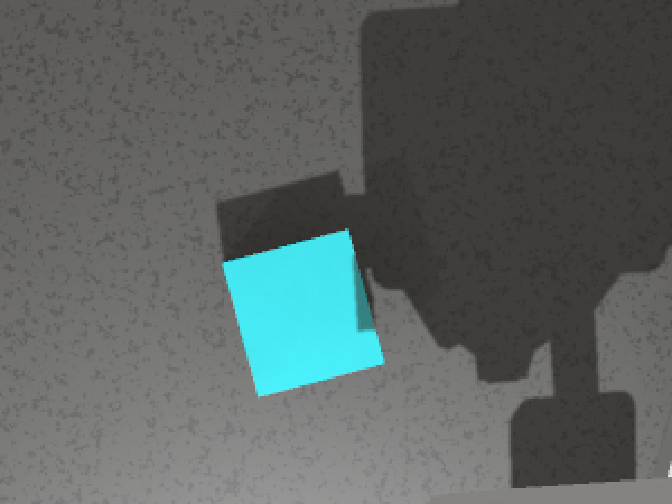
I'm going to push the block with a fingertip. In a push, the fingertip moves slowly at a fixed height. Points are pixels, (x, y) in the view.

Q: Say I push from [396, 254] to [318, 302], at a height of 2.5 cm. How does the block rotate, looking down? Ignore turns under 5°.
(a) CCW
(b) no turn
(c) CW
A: b

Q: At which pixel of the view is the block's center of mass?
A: [301, 311]

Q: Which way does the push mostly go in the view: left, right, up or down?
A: left
